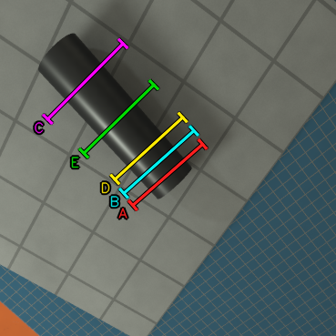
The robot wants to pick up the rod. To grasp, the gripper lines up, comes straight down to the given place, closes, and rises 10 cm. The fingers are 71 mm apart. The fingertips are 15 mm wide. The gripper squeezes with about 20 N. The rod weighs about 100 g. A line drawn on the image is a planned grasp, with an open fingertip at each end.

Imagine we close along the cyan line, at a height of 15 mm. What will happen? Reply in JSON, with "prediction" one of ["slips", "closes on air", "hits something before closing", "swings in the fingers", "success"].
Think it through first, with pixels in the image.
Open fingertips: (123, 193) and (193, 130)
Way in: clear.
The fingers overlap it by 20 mm from their tips.
Width at the pads: 35 mm
Once gripped, the pads press on it head-on.
Weight: about 100 g
Center of mass: (119, 121), 40 mm horizontally from the middle of where it's gripped
The pads can hold that.
Answer: {"prediction": "success"}
